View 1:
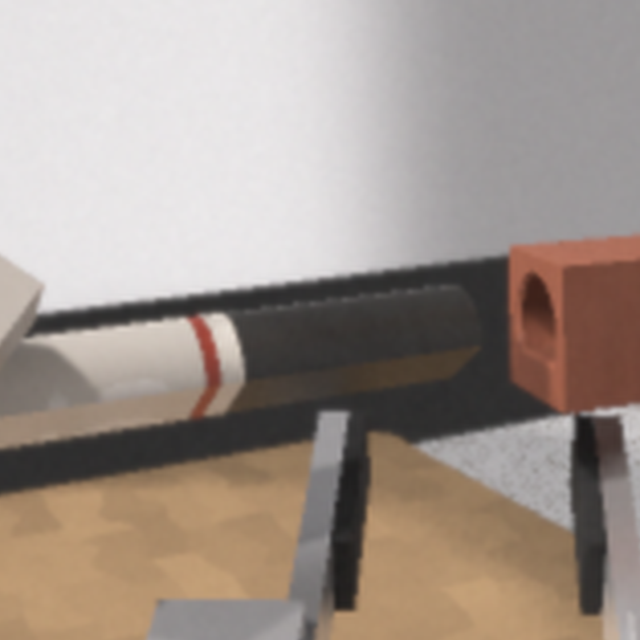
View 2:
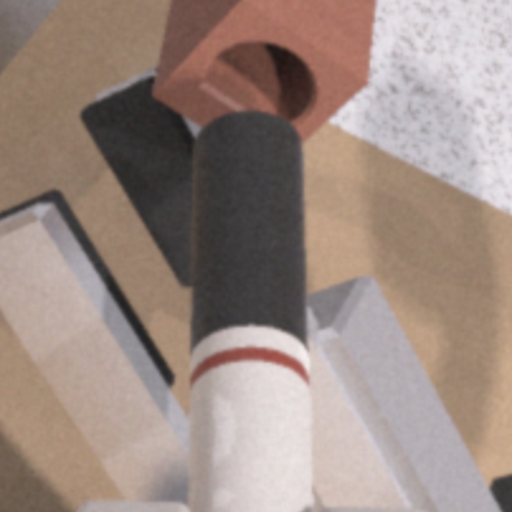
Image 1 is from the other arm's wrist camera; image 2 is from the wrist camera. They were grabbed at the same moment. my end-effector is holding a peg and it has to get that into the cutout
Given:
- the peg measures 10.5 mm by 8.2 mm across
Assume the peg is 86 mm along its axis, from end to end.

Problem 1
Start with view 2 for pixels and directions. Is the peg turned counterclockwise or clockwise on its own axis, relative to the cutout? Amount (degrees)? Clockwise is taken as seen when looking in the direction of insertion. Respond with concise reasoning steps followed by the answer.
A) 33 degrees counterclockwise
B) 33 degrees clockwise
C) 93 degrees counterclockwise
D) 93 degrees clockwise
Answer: Across its leading end, its midline runs from [193, 148] to [302, 151]
Matched to the cutout, that would run from [203, 127] to [291, 171]
So it's rolled about 33° counterclockwise
Answer: A
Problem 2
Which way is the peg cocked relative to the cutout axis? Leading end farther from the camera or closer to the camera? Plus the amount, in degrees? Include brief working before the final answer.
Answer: If it were straight, the peg would be seen about 43° from end-on
It's seen about 47° from end-on
Its tail end leans 47 - 43 = 4° farther from the camera, so its leading end points closer to the camera
Answer: closer, 4 degrees
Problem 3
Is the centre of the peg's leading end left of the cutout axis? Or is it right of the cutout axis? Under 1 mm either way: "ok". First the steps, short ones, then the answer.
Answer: Leading end at [248, 149], cutout at [258, 89]
Gap along the axis ≈ 8.5 mm
Pushed straight in, it lands at [257, 89]
Its miss has a component of 0.8 px left
Scale that way ≈ 10.23 px/mm
Offset = 0.8 / 10.23 = 0.1 mm
Answer: ok
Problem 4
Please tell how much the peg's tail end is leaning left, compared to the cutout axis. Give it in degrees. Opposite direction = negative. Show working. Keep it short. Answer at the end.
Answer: Leading end at [248, 149]
30 mm back along its center line: [249, 411]
If it were straight, that would be at [210, 391]
The difference has a component of 42.1 px right
At about 11.58 px/mm, that's 42.1 / 11.58 = 3.6 mm
Its tail end leans asin(3.6 / 30) = 7° that way, so its leading end points left
Answer: -7
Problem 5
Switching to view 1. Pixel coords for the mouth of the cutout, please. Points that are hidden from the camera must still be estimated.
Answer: [535, 327]
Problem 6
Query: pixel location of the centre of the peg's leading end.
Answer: [458, 335]
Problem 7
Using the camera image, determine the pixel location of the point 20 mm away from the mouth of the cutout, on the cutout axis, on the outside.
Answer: [350, 346]
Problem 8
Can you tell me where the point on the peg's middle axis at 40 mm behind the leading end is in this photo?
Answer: [64, 391]
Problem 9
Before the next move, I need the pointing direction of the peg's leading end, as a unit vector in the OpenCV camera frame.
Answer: [0.89, -0.12, 0.45]
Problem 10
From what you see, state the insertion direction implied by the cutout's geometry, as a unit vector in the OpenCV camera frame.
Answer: [0.94, -0.09, 0.32]
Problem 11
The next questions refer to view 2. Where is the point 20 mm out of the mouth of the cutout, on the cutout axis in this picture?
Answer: [235, 236]
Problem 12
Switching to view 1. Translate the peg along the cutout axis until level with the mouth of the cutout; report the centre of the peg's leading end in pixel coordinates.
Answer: [535, 327]
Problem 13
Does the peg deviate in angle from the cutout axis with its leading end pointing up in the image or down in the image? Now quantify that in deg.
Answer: up, 2 degrees
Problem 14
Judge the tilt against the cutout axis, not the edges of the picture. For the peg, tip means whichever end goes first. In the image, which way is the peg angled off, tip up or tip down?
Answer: Tip up
